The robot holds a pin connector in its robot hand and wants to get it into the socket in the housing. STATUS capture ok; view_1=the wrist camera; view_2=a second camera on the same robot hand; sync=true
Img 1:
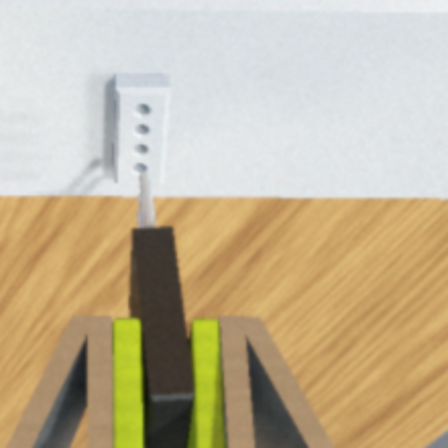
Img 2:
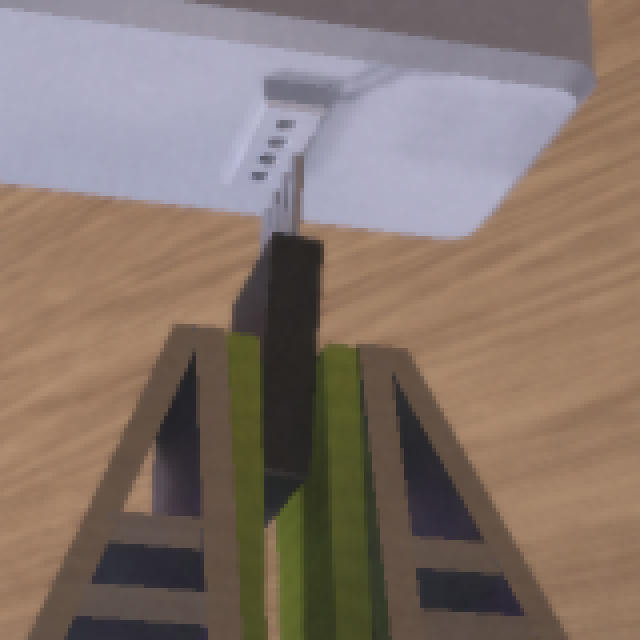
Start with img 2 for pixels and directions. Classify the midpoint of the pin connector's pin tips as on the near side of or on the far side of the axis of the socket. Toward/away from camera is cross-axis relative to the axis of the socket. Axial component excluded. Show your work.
Img 2: tip at (283, 184), socket at (273, 151)
Img 1: tip at (142, 203), socket at (140, 140)
Let g be the gap along the axis, d the offset away from img 2's camera, and s the offset to the right in img 2
s ≈ 0.7 mm
In img 2 it looks 2.3 mm out along the axis: 0.86 g + 0.51 d = 2.3
In img 1 it looks 5.7 mm out along the axis: 0.73 g - 0.67 d + 0.14 s = 5.7
Solving: g = 4.6 mm, d = -3.3 mm
So: near side
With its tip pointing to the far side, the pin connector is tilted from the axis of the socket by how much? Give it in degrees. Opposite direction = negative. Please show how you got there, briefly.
Tip at (283, 184)
20 mm back along its center line: (263, 445)
If it were straight, that would be at (283, 450)
The difference has a component of 3.9 px to the near side
At about 5.31 px/mm, that's 3.9 / 5.31 = 0.7 mm
Its back end leans asin(0.7 / 20) = 2° that way, so its tip points to the far side
So: 2
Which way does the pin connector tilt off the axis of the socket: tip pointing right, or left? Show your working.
Tip at (283, 184)
20 mm back along its center line: (263, 445)
If it were straight, that would be at (283, 450)
The difference has a component of 19.5 px left
At about 15.17 px/mm, that's 19.5 / 15.17 = 1.3 mm
Its back end leans asin(1.3 / 20) = 4° that way, so its tip points right
So: right
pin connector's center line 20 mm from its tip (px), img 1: (164, 390)
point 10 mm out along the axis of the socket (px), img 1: (143, 225)
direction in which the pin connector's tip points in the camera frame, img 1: [-0.08, -0.84, 0.54]
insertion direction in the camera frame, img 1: [-0.01, -0.83, 0.56]
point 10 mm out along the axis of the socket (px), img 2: (273, 274)
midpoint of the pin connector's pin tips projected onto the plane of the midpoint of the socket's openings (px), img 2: (283, 128)
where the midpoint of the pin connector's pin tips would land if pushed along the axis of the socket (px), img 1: (141, 165)
